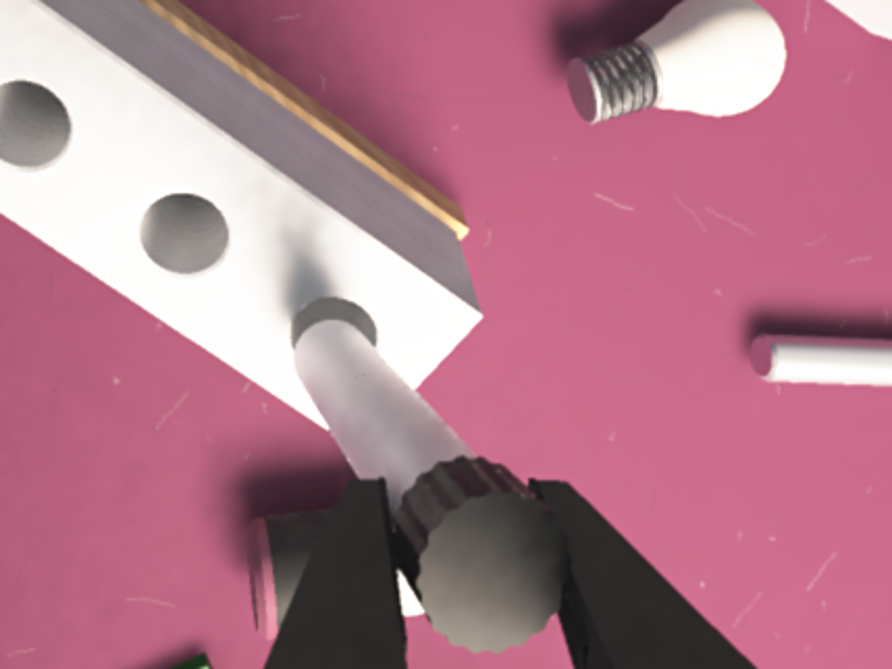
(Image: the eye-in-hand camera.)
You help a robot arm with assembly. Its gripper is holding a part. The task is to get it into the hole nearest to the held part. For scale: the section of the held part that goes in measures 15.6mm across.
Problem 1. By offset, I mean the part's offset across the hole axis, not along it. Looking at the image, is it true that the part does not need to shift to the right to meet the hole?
No
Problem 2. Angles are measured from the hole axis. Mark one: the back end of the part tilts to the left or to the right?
right
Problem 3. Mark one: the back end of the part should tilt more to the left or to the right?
left
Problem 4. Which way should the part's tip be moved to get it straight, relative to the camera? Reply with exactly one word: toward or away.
toward
